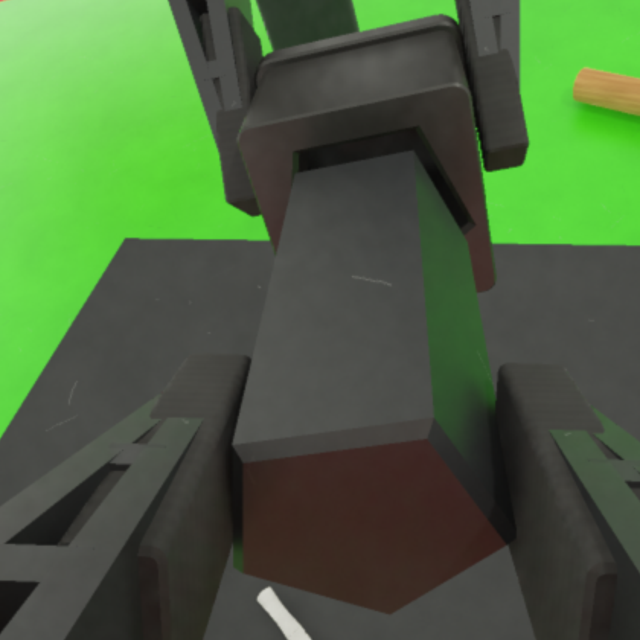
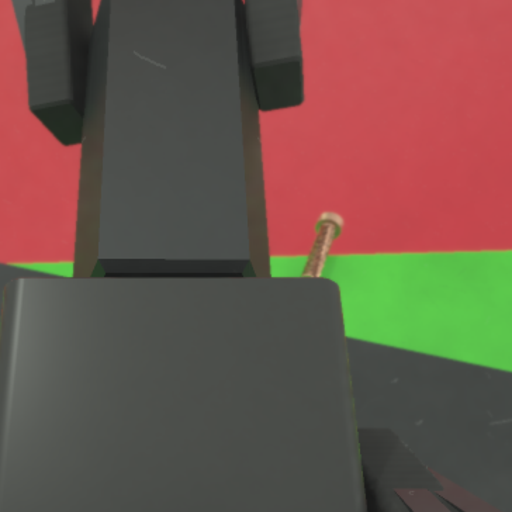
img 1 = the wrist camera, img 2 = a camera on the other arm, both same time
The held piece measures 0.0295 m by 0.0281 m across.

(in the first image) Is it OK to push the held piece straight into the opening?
Yes. It's lined up and straight, so guide it straight in.
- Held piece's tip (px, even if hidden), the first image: x=371, y=229
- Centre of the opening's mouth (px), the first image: x=373, y=215
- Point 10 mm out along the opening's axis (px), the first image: x=373, y=246
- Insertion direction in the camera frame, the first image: [0.04, -0.57, 0.82]
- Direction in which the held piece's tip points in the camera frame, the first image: [0.04, -0.57, 0.82]
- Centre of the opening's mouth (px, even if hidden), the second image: x=170, y=351
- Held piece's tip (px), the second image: x=172, y=316
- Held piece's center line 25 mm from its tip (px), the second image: x=171, y=170
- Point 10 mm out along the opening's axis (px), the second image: x=170, y=286
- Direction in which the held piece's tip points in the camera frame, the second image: [0.00, 0.91, -0.41]
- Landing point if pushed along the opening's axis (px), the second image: x=172, y=350
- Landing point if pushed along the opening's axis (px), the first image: x=371, y=214
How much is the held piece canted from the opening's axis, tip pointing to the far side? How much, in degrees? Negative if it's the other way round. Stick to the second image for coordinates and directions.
0.0
